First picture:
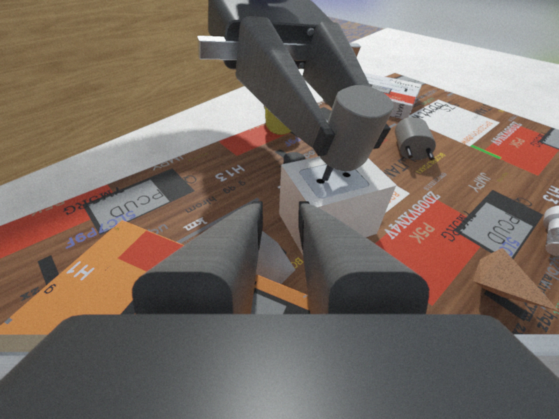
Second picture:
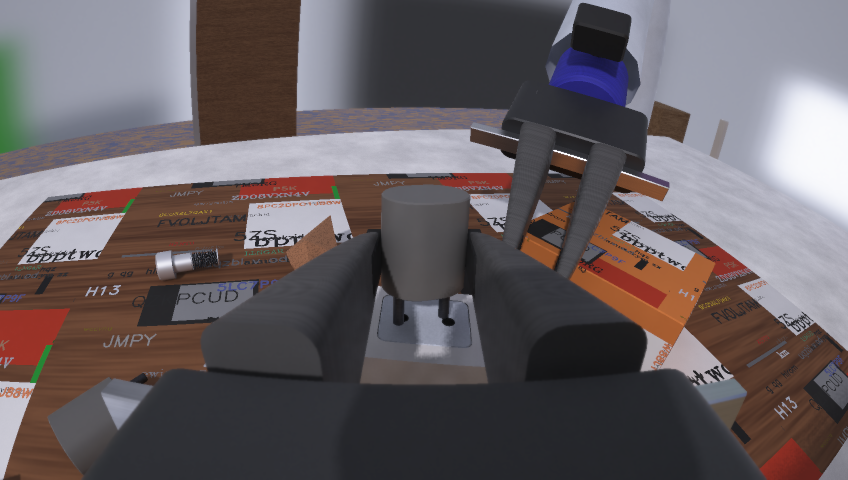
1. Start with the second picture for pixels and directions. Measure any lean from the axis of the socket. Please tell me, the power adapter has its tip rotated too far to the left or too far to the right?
Too far to the right.
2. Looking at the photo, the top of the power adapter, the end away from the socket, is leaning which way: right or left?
left
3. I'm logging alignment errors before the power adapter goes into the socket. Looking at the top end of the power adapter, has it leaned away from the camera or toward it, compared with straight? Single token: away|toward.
away
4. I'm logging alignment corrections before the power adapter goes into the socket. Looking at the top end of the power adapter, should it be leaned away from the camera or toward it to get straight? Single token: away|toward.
toward
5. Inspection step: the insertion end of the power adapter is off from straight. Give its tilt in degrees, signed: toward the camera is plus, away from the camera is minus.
9°
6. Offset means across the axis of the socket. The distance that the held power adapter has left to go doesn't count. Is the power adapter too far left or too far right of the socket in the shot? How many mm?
Left, 1.6 mm
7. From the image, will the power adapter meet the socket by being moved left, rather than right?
No
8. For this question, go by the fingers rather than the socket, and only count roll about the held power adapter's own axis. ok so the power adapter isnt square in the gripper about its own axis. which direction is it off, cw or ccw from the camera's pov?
ccw
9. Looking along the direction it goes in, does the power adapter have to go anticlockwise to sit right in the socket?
No
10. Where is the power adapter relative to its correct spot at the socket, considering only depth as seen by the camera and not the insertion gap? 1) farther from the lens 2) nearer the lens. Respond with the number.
2
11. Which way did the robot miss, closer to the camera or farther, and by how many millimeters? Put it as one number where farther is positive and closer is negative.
-2.3 mm
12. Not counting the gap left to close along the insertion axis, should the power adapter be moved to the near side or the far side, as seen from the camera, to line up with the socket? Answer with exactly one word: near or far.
far
